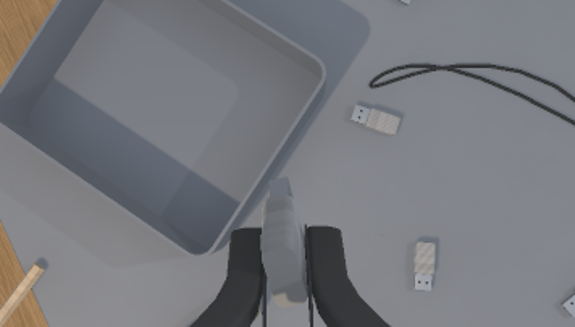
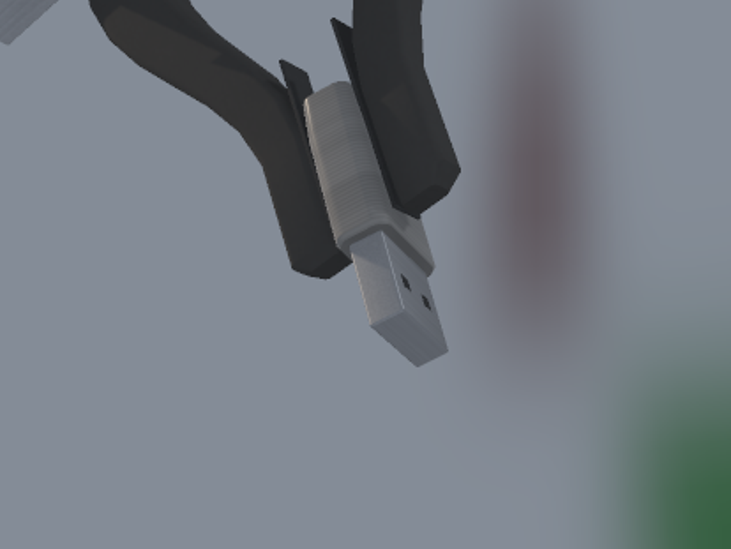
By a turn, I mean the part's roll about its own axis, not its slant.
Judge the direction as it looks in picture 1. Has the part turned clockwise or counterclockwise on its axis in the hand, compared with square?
counterclockwise
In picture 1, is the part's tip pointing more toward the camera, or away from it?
away
